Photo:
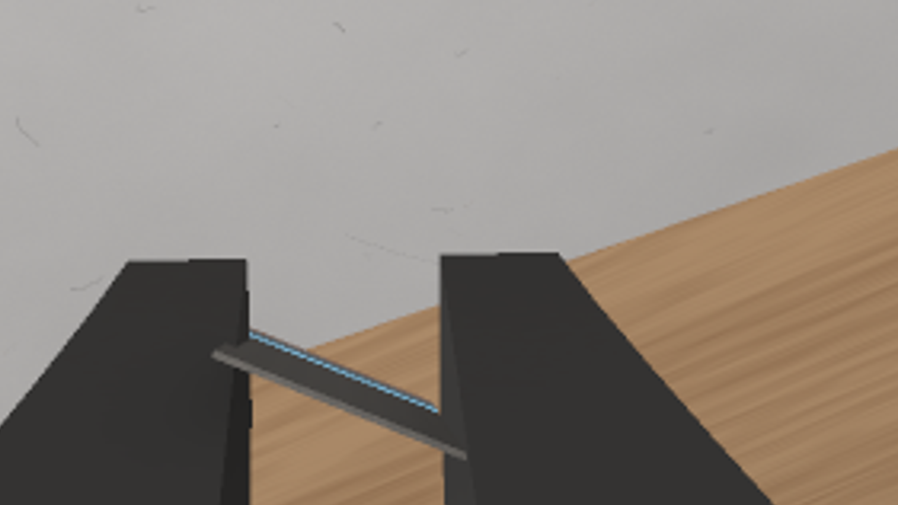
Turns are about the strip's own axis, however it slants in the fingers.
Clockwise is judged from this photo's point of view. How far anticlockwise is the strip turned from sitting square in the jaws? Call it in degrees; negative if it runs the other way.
-23
